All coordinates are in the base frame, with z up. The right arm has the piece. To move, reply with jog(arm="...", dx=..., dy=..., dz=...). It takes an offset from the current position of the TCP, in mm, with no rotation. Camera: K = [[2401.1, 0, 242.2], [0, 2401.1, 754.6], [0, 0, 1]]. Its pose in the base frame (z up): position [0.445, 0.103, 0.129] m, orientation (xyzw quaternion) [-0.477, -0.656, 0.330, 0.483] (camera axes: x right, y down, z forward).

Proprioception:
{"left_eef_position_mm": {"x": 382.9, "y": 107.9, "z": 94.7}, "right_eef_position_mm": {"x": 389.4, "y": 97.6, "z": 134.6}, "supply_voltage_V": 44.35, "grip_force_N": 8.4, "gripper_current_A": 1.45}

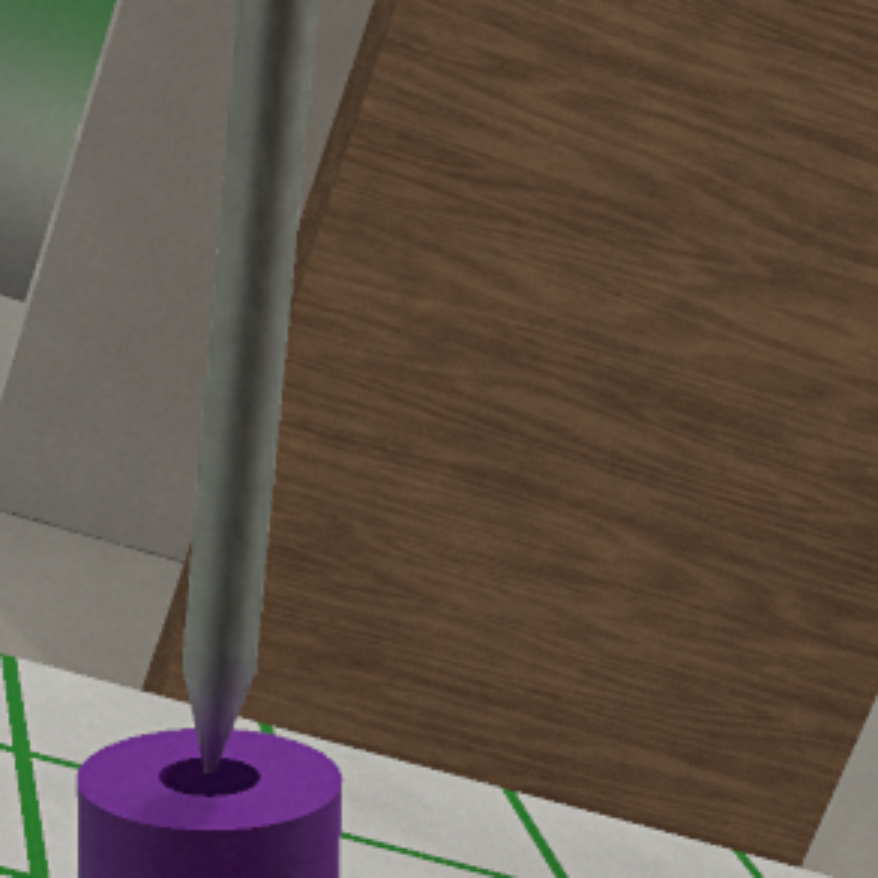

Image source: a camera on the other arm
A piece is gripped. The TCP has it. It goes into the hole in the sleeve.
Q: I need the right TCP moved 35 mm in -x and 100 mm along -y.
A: jog(arm="right", dx=-35.0, dy=-100.0, dz=0.0)
